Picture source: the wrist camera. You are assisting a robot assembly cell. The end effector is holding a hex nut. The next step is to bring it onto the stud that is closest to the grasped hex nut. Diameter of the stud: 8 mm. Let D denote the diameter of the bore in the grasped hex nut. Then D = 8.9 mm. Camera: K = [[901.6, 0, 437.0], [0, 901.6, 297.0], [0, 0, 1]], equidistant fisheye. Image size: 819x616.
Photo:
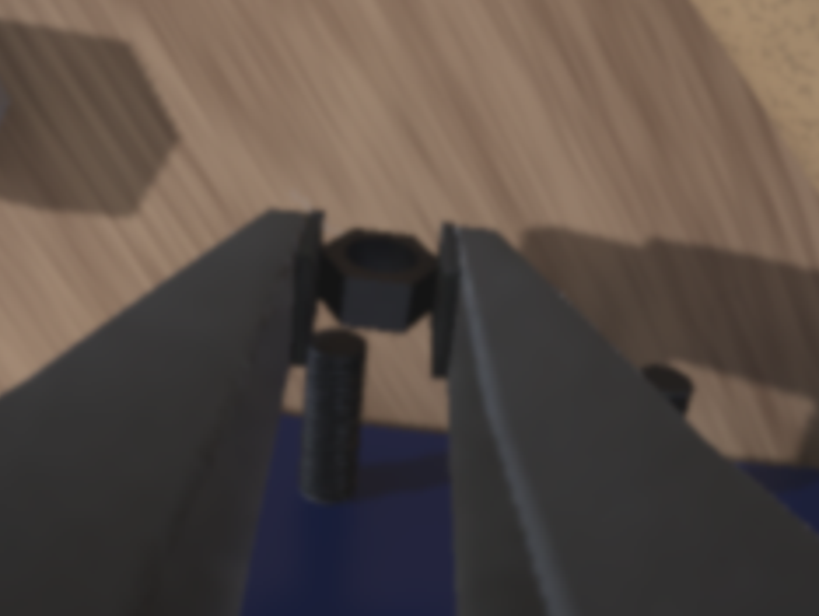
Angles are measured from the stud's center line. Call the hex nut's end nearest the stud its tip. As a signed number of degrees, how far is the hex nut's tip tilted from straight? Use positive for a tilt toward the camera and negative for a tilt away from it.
-4°
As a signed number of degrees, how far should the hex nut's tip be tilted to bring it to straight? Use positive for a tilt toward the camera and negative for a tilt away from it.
+4°
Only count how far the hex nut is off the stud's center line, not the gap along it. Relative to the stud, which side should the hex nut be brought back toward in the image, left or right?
Left
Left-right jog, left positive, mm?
4.1 mm
